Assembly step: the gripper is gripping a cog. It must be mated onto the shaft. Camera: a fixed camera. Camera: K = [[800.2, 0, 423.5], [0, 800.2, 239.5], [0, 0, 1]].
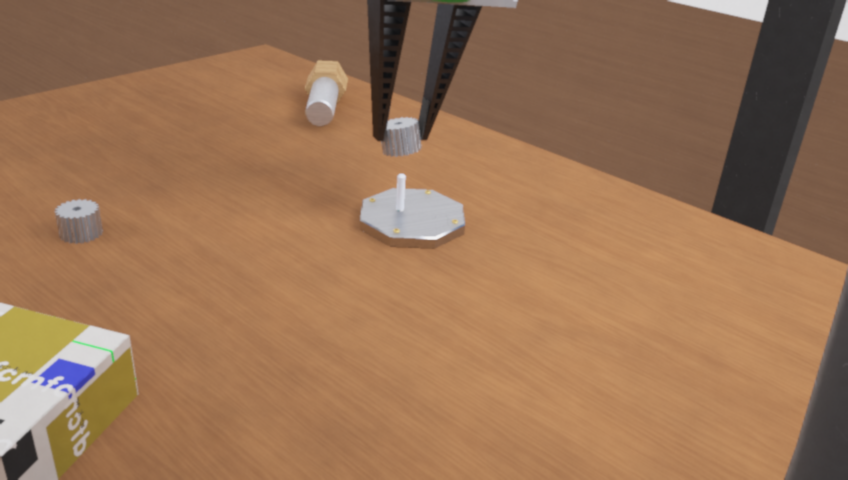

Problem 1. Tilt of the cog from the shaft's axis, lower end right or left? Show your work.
Lower end at (402, 150)
20 mm back along its center line: (398, 123)
If it were straight, that would be at (403, 124)
The difference has a component of 5.2 px left
At about 1.4 px/mm, that's 5.2 / 1.4 = 3.7 mm
Its top leans asin(3.7 / 20) = 11° that way, so its lower end points right
So: right

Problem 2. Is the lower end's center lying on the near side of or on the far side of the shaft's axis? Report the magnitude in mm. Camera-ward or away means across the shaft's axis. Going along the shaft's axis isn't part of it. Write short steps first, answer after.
Lower end at (402, 150), shaft at (401, 174)
Gap along the axis ≈ 19.1 mm
Pushed straight on, it lands at (401, 174)
Its miss has a component of 0.5 px to the far side
Scale that way ≈ 0.58 px/mm
Offset = 0.5 / 0.58 = 0.9 mm
So: 0.9 mm to the far side

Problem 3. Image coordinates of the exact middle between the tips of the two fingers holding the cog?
(400, 138)

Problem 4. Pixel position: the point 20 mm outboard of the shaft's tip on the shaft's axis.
(402, 149)

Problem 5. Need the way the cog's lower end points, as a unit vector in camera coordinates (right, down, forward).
[0.13, 0.90, 0.41]

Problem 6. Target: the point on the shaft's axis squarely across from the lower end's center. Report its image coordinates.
(402, 150)
